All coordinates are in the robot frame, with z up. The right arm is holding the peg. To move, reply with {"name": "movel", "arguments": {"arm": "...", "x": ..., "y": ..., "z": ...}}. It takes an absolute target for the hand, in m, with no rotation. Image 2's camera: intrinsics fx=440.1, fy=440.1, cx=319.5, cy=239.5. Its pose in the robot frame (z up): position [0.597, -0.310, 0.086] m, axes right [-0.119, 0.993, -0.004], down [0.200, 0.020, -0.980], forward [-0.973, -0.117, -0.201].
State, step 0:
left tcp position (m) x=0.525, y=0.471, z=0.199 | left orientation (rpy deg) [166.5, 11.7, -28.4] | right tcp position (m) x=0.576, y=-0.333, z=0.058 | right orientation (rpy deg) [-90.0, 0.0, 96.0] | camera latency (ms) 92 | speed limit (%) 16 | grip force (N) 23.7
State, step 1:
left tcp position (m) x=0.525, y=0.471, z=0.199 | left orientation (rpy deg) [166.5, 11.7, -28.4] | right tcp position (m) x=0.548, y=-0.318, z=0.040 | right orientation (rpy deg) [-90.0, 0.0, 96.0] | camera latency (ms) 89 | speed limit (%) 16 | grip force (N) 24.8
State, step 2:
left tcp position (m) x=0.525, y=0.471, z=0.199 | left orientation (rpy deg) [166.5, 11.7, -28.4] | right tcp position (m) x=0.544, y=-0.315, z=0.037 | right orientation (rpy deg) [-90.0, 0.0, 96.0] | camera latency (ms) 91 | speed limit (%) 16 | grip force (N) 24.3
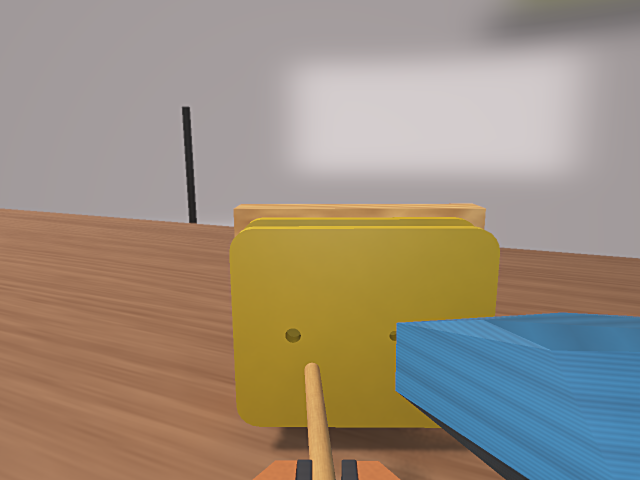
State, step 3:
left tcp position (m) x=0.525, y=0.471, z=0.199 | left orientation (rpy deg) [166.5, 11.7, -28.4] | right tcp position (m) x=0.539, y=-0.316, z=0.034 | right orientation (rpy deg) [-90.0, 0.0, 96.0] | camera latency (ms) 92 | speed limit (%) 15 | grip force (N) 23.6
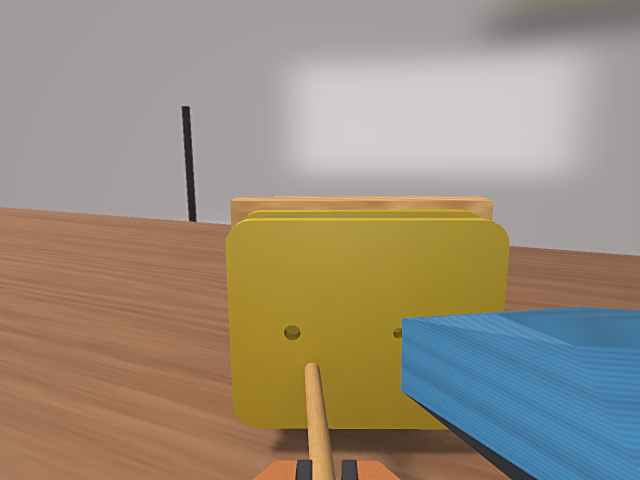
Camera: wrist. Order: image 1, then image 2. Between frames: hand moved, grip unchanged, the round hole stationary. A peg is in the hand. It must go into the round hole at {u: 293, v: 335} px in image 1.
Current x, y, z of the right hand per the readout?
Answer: x=0.539, y=-0.316, z=0.034
